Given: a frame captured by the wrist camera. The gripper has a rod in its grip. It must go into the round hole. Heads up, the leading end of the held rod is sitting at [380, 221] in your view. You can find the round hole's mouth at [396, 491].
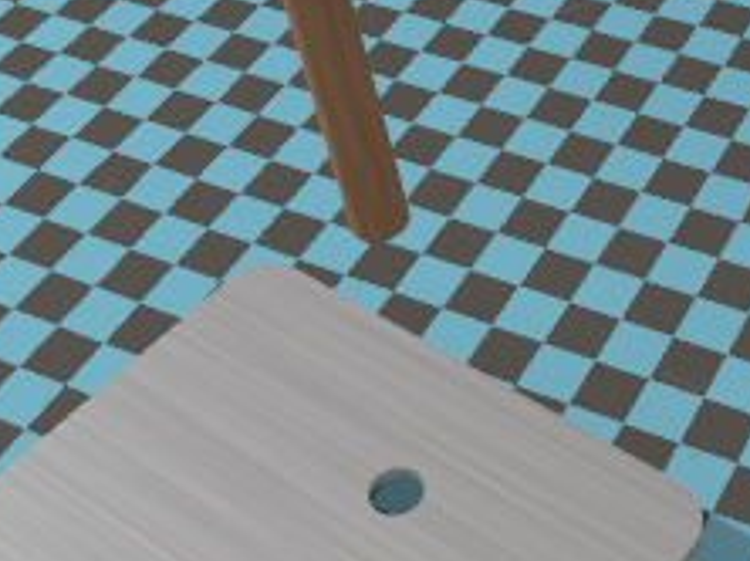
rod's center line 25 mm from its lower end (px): [329, 40]
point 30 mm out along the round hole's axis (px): [367, 315]

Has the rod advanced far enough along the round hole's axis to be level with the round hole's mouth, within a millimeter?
no
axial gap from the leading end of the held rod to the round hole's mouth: 41.4 mm
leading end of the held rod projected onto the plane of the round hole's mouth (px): [419, 470]
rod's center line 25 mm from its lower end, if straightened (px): [352, 39]

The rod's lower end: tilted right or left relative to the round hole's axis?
right

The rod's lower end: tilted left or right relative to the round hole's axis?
right

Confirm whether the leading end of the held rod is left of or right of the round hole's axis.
right

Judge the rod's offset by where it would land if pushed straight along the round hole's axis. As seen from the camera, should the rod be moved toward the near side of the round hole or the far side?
near

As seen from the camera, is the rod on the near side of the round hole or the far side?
far
